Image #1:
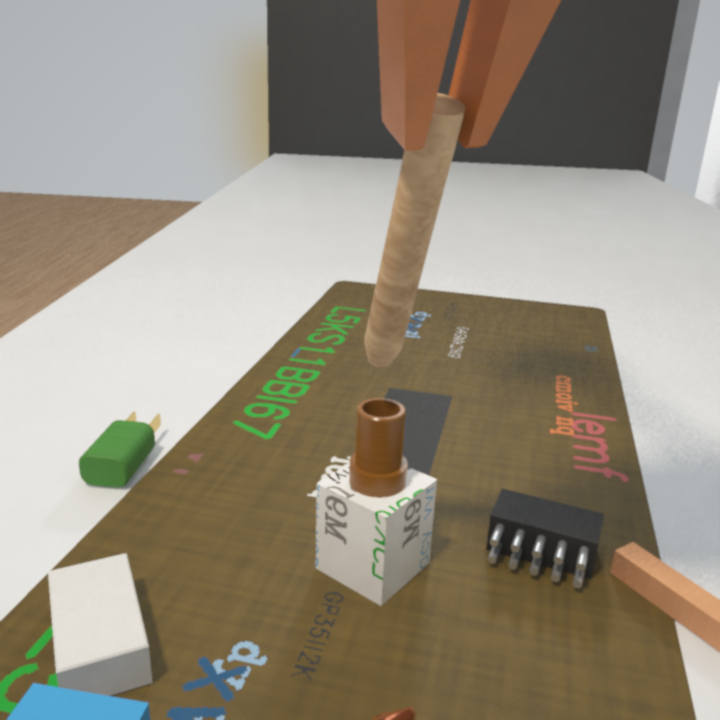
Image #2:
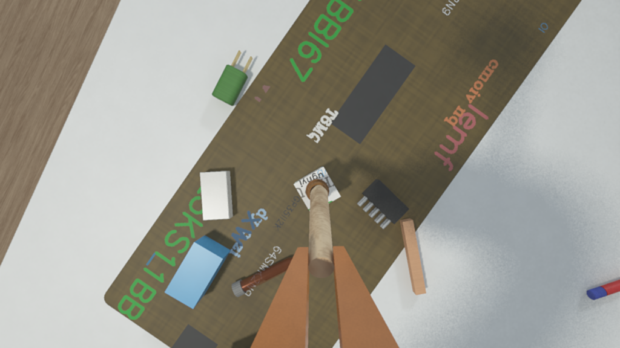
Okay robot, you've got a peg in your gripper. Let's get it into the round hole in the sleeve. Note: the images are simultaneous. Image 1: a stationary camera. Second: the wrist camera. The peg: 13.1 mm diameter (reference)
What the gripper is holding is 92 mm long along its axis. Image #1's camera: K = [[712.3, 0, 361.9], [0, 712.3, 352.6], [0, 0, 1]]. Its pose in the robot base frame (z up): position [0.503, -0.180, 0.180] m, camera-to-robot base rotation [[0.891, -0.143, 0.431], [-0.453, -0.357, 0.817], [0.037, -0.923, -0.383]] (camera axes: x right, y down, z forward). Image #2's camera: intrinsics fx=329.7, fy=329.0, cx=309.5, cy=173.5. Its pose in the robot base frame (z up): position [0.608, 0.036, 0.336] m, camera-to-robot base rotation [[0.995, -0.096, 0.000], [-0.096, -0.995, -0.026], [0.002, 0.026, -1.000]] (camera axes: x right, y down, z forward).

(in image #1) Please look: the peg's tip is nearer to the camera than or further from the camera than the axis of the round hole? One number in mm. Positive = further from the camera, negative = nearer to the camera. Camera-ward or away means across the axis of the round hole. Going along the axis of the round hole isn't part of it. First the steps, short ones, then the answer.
Leading end at (379, 359), round hole at (381, 408)
Gap along the axis ≈ 16.9 mm
Pushed straight in, it lands at (377, 403)
Its miss has a component of 4.6 px further from the camera
Scale that way ≈ 1.28 px/mm
Offset = 4.6 / 1.28 = 3.6 mm
Answer: +3.6

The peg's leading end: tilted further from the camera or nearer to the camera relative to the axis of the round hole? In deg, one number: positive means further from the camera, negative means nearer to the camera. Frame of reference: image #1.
+20

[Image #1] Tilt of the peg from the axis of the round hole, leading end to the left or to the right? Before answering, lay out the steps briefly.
Leading end at (379, 359)
50 mm back along its center line: (408, 238)
If it were straight, that would be at (386, 214)
The difference has a component of 22.2 px to the right
At about 3.26 px/mm, that's 22.2 / 3.26 = 6.8 mm
Its tail end leans asin(6.8 / 50) = 8° that way, so its leading end points to the left
Answer: Left

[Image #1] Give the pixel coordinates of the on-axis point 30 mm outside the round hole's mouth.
(385, 327)

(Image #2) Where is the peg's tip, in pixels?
(318, 189)

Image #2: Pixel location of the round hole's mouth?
(318, 193)

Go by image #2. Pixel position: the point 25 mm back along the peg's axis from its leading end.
(319, 205)

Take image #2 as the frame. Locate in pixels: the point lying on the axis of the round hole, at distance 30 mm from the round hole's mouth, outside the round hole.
(319, 196)

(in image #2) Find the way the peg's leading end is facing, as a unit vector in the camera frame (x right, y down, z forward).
[0.01, -0.39, 0.92]

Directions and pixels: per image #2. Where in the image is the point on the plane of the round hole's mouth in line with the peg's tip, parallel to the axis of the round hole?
(318, 188)
